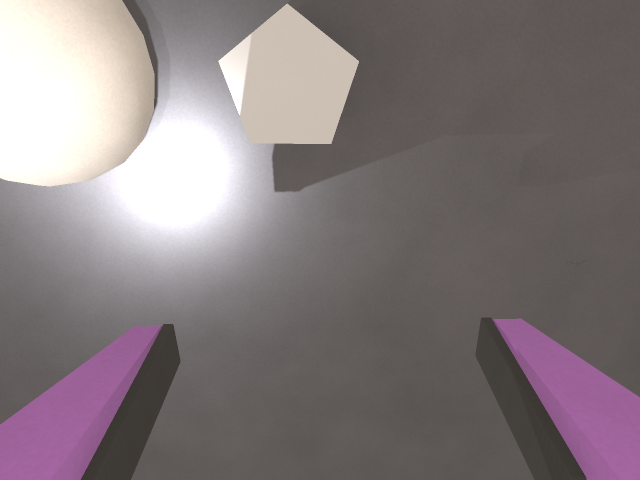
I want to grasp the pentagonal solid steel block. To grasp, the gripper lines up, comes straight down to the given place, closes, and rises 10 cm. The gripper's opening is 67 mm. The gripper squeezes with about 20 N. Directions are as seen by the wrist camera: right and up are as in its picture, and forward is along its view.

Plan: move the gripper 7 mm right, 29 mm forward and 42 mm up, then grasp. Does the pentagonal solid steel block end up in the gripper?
No.

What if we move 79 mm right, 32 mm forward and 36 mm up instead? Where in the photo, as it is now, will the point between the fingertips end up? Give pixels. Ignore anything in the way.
[591, 193]

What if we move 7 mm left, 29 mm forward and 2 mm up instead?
[300, 310]
